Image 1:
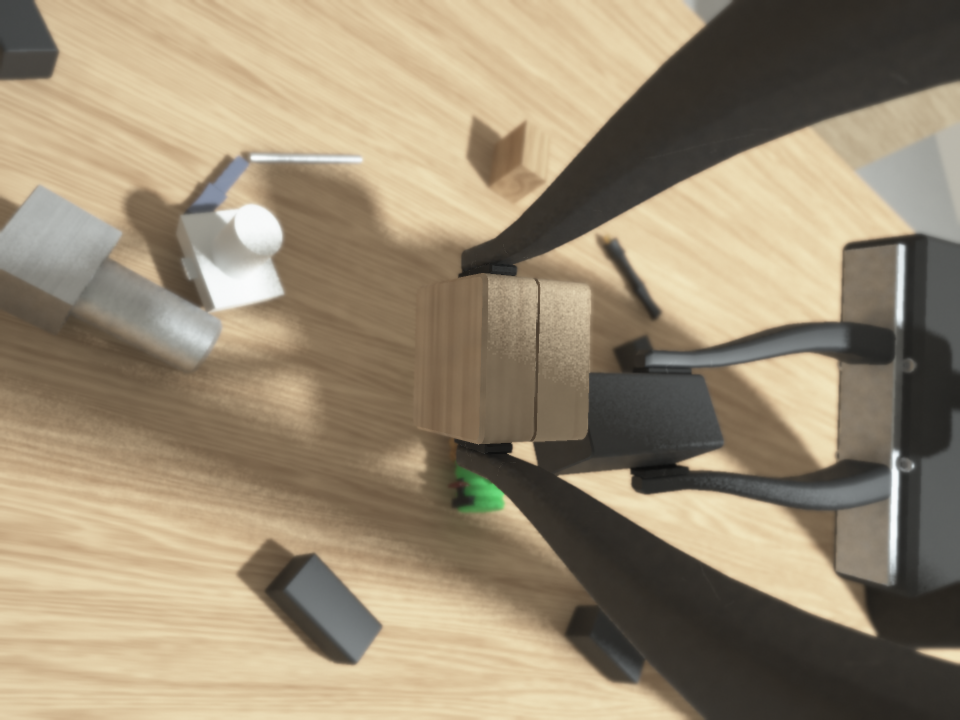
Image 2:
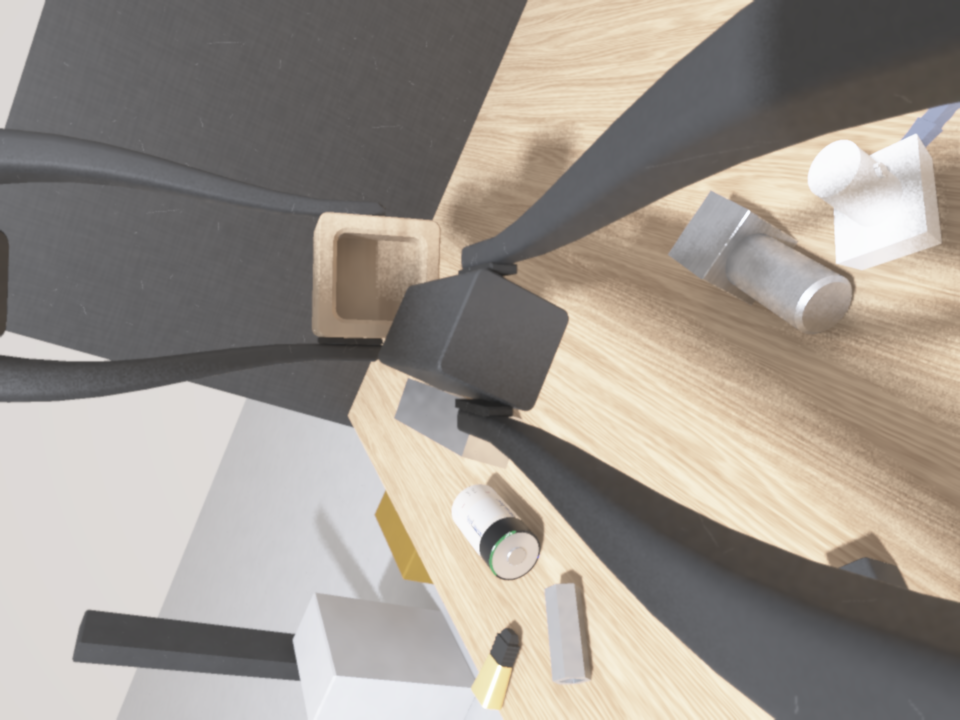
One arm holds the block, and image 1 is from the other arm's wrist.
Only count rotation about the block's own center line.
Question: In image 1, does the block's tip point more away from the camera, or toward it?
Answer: Toward

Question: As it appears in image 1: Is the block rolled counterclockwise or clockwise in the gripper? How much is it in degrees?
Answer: Counterclockwise, 23 degrees

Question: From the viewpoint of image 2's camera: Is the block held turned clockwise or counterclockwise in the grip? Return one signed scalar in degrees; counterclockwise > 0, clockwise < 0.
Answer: -23

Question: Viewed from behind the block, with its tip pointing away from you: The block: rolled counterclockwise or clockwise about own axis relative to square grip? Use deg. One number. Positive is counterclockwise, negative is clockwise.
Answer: -23

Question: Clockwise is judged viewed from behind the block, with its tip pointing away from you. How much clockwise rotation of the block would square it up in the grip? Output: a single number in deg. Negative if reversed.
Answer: -23
